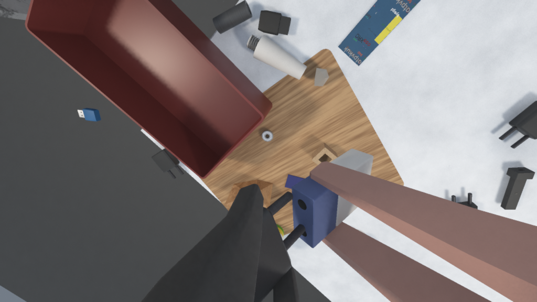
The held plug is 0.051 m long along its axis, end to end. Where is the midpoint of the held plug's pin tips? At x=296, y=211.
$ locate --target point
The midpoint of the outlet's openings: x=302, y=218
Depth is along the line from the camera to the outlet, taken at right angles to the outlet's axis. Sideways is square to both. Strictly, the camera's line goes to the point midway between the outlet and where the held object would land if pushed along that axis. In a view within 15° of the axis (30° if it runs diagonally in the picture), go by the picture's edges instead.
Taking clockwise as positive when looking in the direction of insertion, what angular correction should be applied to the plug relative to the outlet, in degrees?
22°
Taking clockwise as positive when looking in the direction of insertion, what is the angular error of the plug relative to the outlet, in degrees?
-22°
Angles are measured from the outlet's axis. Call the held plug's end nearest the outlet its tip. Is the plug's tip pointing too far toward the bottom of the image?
No
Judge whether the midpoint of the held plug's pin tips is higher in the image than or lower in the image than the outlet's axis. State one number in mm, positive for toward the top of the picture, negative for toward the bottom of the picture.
5
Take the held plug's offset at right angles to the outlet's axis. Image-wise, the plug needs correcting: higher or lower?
Lower
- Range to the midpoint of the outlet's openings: 11.2 cm
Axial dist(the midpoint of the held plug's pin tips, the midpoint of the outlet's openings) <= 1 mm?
Yes
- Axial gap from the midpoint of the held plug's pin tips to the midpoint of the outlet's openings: 1 mm
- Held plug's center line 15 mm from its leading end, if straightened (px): x=274, y=227
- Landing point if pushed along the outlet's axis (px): x=297, y=210
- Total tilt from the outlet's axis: 7°
